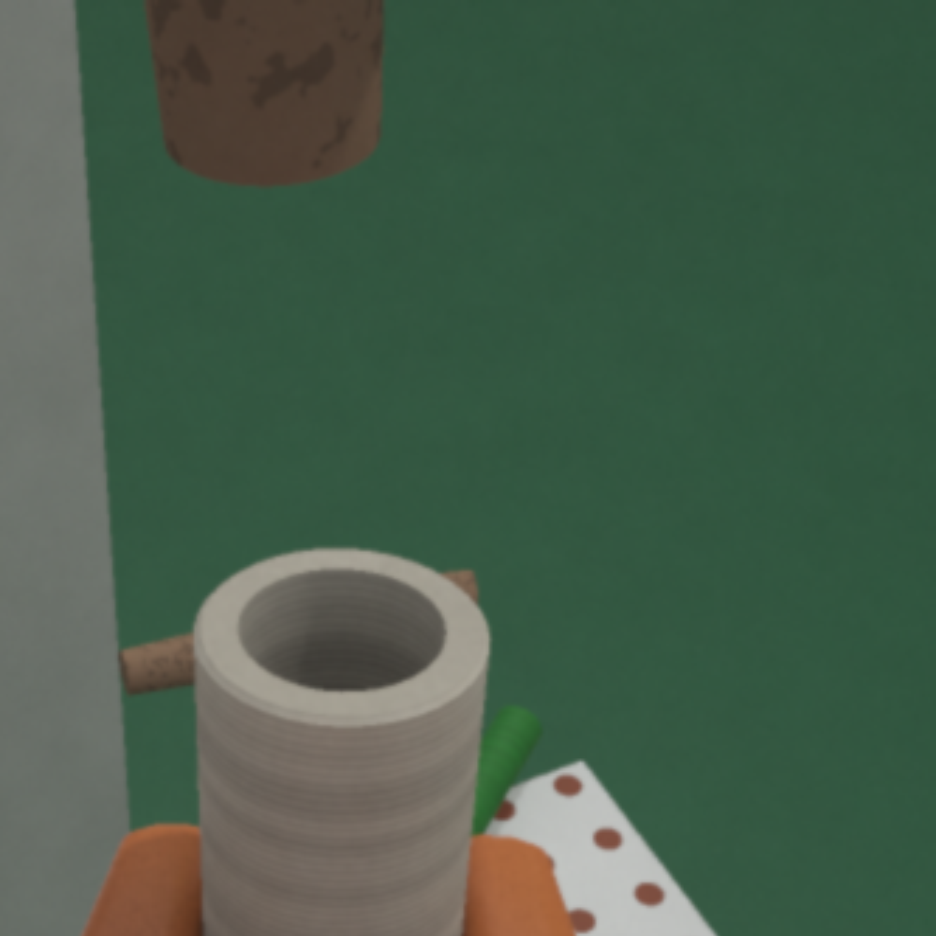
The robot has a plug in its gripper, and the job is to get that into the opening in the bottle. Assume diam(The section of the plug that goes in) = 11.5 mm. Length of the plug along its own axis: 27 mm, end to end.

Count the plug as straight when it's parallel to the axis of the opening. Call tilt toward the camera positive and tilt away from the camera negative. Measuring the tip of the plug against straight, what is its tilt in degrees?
-2°

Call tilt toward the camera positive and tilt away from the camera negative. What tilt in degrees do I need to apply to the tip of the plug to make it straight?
+2°

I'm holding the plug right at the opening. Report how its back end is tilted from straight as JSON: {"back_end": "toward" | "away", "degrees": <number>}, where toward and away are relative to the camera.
{"back_end": "toward", "degrees": 2}

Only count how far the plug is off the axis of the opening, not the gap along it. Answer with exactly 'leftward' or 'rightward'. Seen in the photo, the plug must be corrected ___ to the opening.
rightward

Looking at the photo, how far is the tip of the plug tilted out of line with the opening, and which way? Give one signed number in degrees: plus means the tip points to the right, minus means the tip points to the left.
3°

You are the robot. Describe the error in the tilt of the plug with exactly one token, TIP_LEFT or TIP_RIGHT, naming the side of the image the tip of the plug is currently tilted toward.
TIP_RIGHT

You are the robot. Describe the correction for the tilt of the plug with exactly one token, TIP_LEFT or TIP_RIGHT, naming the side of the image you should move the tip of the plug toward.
TIP_LEFT

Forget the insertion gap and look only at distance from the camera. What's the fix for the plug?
Move it toward the camera.

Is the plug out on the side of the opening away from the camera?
Yes
